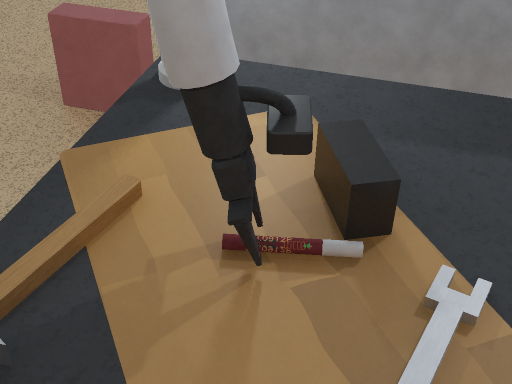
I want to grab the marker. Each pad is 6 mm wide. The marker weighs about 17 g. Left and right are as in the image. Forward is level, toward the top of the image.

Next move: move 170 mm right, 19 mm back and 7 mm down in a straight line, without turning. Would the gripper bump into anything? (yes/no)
yes
